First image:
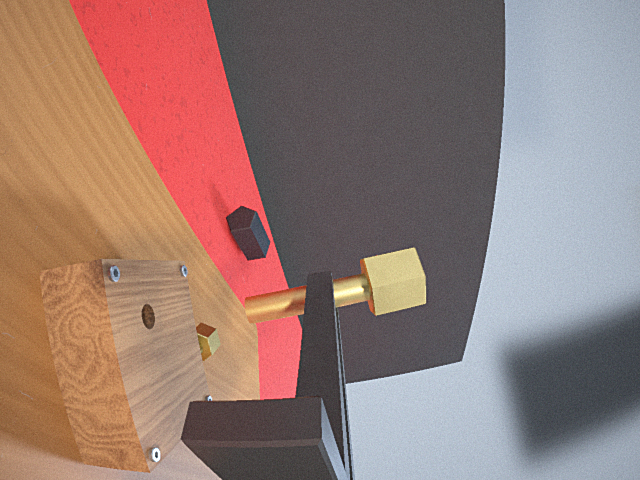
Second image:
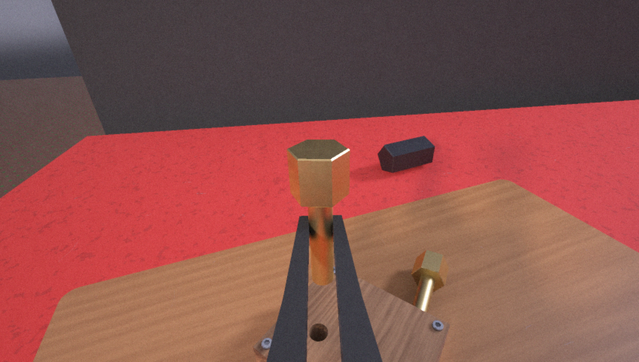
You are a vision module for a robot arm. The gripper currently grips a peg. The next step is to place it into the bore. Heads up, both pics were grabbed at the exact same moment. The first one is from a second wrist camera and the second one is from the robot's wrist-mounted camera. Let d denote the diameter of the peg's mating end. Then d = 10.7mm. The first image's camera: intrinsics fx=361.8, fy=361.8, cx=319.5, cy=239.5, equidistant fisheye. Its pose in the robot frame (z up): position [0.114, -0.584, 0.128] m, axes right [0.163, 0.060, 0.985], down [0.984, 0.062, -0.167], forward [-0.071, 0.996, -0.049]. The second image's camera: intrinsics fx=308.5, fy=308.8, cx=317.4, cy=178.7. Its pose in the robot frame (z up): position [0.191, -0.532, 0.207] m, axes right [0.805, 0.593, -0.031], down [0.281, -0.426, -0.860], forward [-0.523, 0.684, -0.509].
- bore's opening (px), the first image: [148, 316]
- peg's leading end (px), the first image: [248, 310]
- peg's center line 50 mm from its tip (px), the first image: [374, 284]
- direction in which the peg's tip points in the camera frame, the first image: [-0.98, 0.21, 0.00]
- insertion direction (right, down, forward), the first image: [-0.98, 0.17, 0.05]
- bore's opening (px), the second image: [318, 332]
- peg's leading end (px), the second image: [322, 277]
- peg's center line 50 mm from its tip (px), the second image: [319, 187]
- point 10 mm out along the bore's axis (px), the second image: [317, 321]
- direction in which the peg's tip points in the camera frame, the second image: [0.04, 0.89, 0.45]
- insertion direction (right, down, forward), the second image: [0.03, 0.86, 0.51]
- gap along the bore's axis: 44.1 mm
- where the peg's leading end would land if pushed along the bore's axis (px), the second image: [324, 332]
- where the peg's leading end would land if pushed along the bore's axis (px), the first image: [151, 322]
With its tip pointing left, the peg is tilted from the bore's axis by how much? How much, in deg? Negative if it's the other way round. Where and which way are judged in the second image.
0
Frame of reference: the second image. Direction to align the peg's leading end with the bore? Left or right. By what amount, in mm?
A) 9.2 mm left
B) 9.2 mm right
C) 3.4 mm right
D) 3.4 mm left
D
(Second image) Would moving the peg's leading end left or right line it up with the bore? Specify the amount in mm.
left, 3.4 mm
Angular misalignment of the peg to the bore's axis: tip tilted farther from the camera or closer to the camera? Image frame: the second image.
closer
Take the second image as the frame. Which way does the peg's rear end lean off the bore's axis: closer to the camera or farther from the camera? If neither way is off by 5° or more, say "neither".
neither
